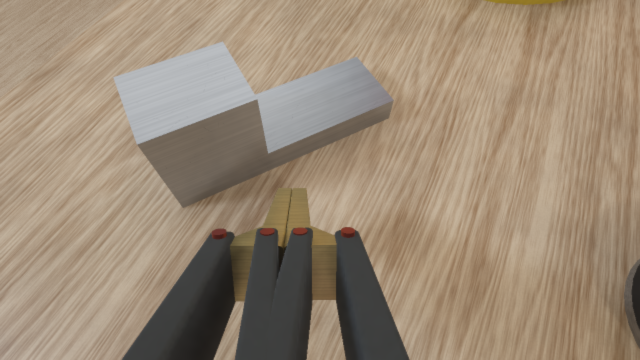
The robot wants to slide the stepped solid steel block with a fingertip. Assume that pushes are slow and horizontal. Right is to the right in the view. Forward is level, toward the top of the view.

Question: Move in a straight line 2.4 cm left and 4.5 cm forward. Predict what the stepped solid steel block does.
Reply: It slides along with almost no turn.

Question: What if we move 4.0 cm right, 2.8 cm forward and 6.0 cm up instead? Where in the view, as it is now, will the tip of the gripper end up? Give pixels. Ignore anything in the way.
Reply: [401, 61]

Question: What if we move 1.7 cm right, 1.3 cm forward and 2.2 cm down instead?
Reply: [329, 205]

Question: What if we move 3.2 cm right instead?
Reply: [363, 209]

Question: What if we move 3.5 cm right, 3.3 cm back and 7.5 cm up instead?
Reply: [424, 197]

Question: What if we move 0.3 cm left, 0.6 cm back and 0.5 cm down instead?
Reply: [287, 225]
